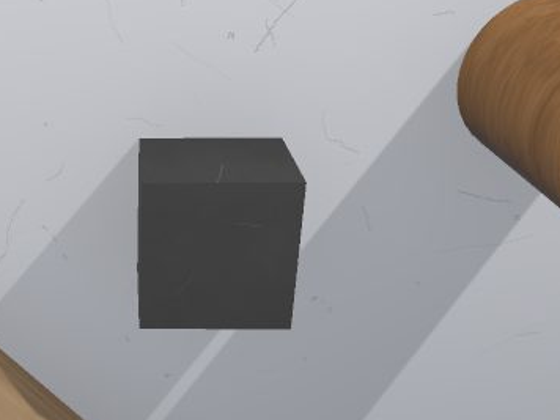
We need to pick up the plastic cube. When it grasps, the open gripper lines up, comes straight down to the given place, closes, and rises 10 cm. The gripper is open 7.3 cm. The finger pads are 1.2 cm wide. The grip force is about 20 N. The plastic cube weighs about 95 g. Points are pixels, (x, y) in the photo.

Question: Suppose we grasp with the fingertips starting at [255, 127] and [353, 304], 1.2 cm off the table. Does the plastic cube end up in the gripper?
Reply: No.
